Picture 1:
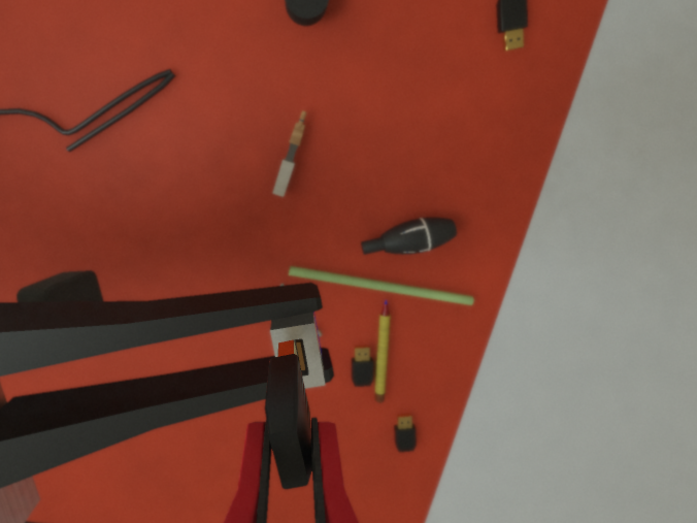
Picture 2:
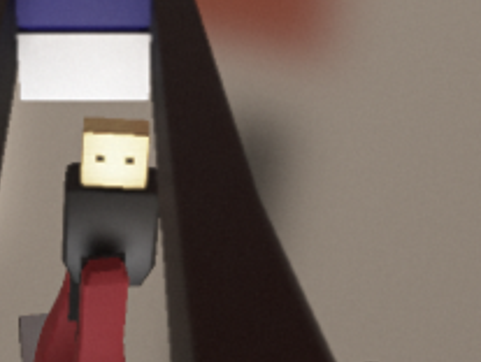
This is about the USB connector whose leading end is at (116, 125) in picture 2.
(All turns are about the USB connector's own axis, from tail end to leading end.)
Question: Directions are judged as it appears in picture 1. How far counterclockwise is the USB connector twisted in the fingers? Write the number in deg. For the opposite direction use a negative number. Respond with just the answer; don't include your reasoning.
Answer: 12
